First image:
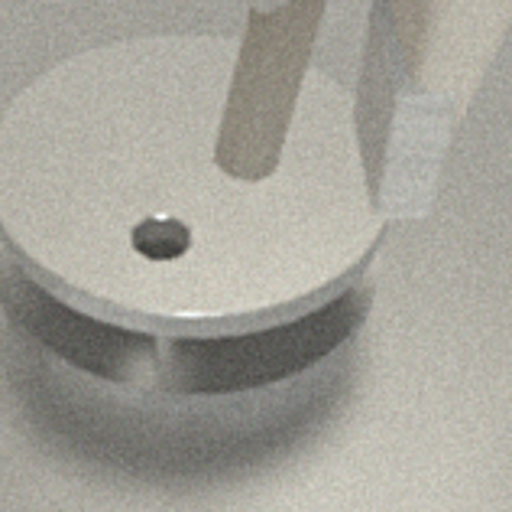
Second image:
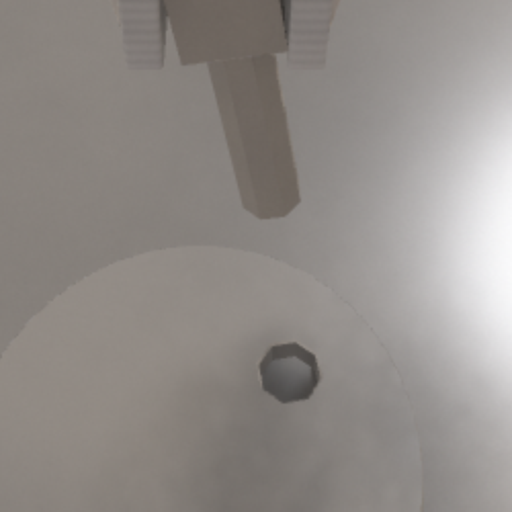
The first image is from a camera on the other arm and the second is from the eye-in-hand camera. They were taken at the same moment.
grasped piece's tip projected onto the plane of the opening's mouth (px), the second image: (273, 287)
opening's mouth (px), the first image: (161, 237)
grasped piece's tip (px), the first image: (244, 160)
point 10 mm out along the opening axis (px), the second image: (289, 349)
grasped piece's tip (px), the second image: (271, 196)

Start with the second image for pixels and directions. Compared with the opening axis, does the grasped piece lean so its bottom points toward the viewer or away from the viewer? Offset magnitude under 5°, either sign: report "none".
none

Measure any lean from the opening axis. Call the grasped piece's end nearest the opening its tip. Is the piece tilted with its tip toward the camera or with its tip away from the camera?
It's tilted 4° with its tip toward the camera.
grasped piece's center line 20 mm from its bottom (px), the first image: (265, 83)
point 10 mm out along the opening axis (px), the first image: (162, 206)
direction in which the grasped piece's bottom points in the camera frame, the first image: [-0.14, 0.75, 0.64]
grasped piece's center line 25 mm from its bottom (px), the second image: (254, 115)

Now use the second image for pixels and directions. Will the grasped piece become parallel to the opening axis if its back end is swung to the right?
yes

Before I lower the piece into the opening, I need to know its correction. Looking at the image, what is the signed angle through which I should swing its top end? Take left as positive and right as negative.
-7°
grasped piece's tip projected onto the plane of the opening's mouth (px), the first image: (232, 285)

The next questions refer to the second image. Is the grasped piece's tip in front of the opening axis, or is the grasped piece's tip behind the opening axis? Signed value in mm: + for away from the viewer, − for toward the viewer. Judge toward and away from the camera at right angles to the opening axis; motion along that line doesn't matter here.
21.0

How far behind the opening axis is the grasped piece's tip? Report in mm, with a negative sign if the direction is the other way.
21.0
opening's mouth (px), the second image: (289, 370)
